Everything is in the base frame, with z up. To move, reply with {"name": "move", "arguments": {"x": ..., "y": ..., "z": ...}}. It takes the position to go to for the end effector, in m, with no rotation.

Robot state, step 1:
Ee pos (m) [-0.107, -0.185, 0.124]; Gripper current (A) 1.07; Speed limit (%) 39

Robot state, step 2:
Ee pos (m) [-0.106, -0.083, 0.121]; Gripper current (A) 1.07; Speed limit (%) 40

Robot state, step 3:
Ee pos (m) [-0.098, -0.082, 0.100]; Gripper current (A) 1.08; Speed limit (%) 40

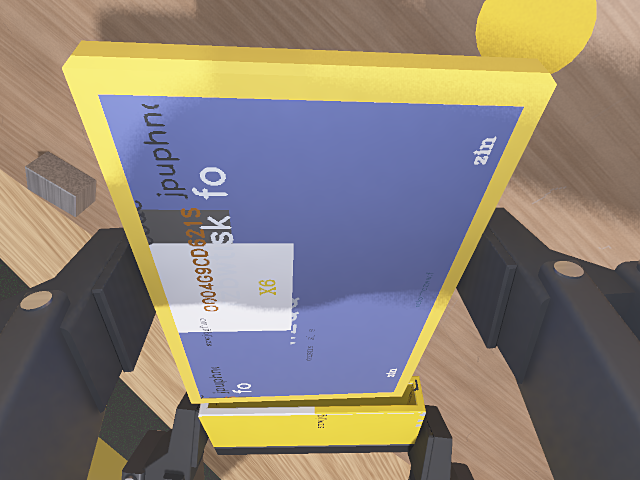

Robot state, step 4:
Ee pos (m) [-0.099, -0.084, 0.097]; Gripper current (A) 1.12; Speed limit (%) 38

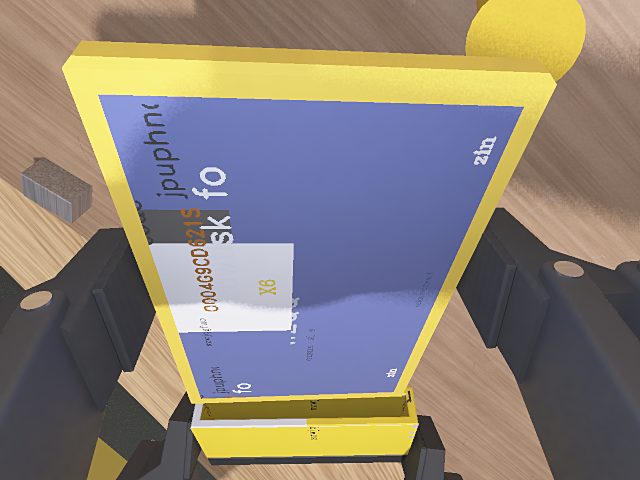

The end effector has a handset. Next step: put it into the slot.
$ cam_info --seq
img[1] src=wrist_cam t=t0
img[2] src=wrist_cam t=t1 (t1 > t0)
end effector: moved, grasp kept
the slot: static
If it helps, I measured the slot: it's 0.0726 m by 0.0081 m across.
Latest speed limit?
38%

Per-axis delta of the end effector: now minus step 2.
[0.007, -0.001, -0.024]
